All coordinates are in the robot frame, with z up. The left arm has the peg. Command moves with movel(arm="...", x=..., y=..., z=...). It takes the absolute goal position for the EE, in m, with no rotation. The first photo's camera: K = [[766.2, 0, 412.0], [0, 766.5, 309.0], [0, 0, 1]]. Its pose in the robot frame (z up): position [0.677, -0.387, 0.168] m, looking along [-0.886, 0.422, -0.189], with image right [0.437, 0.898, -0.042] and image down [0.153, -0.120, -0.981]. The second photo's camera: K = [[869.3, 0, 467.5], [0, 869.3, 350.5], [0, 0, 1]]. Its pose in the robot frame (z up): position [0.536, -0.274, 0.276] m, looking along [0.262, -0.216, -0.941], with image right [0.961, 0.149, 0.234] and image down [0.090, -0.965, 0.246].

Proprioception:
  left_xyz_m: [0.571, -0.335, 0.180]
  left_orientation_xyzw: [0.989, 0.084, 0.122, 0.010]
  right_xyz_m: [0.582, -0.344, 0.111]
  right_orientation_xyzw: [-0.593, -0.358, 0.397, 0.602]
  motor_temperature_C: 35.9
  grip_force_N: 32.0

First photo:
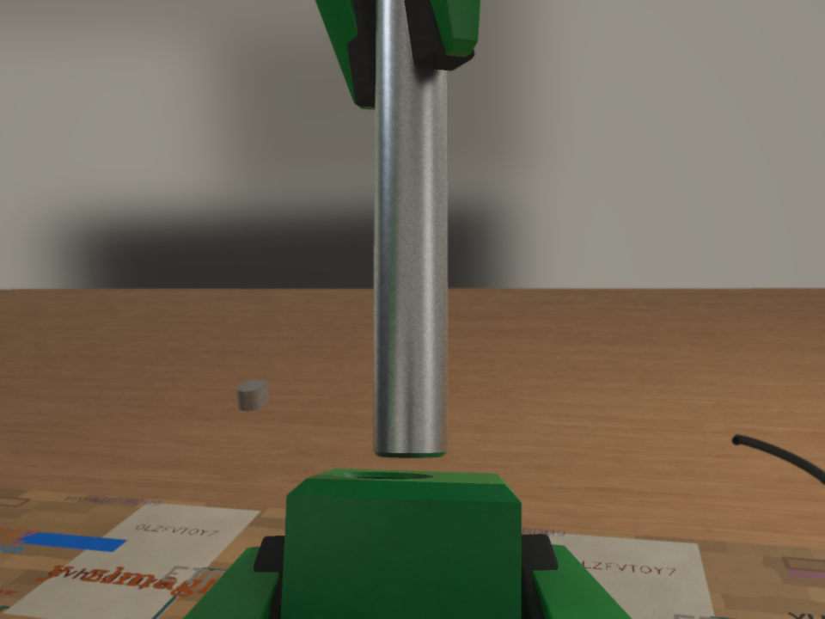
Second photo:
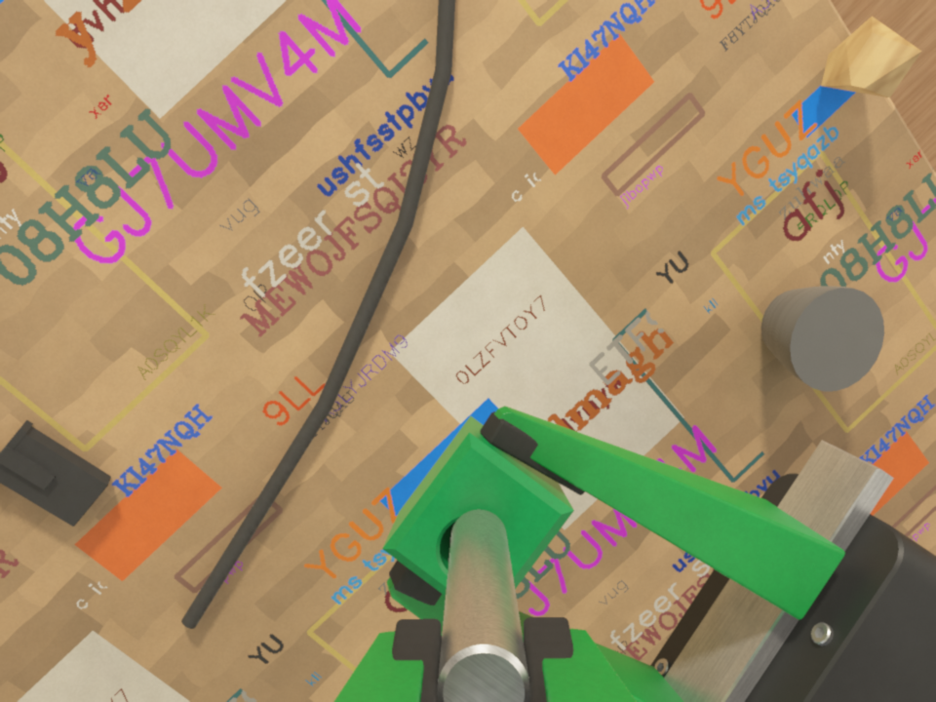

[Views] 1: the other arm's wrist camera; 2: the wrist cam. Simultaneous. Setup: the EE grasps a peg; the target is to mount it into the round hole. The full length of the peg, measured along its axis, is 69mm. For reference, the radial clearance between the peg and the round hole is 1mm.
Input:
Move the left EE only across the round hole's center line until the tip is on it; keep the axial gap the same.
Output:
movel(arm="left", x=0.570, y=-0.338, z=0.180)
